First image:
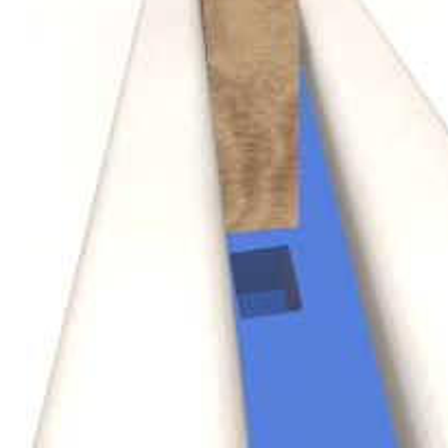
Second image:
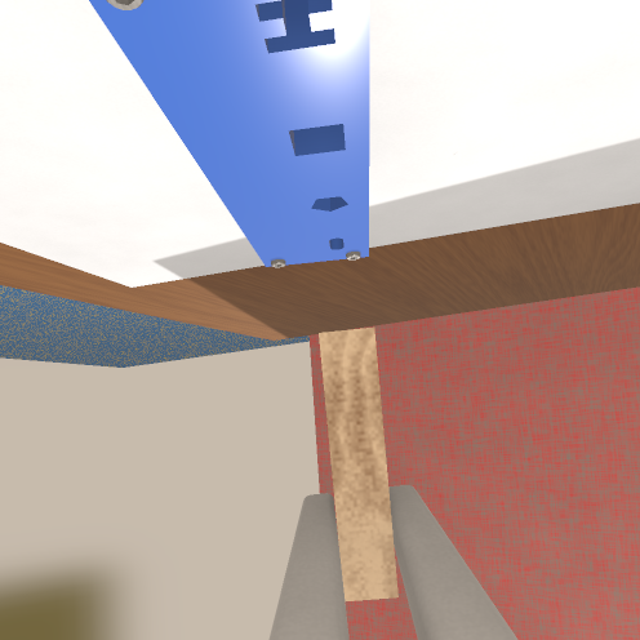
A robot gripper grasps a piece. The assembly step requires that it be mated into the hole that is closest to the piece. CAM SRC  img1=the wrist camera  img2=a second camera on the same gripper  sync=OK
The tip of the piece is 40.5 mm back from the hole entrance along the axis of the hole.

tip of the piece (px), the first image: (255, 194)
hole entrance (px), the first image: (265, 281)
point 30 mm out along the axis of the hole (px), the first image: (270, 215)
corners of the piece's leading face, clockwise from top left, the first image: (215, 164), (286, 157), (298, 226), (222, 233)
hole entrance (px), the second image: (318, 140)
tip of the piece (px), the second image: (345, 330)
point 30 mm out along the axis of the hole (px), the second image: (327, 281)
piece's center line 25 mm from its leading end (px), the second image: (356, 452)
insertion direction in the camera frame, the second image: [-0.06, -1.00, 0.07]
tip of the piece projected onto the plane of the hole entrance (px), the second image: (331, 137)
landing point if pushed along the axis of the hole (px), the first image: (250, 286)
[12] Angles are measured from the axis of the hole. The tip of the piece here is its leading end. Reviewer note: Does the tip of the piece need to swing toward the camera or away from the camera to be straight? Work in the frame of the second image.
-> The tip needs to swing 8.0° away from the camera.
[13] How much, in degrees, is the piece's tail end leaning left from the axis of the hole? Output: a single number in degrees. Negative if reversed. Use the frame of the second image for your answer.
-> -1.3
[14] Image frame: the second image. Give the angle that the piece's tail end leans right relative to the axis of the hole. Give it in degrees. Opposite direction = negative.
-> 1.3
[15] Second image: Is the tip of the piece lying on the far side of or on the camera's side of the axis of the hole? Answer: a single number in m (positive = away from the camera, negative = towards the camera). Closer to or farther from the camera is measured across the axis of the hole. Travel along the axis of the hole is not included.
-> -0.0006
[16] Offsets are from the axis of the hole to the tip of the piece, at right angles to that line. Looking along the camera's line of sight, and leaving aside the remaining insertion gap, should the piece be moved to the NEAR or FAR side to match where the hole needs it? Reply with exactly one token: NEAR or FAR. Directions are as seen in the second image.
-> FAR
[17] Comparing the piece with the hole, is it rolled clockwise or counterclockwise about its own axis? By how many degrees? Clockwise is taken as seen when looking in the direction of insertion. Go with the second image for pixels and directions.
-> 4.2° clockwise
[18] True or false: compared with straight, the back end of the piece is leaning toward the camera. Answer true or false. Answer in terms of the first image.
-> false
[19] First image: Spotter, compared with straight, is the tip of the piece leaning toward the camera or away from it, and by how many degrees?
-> Toward the camera, 7.5°
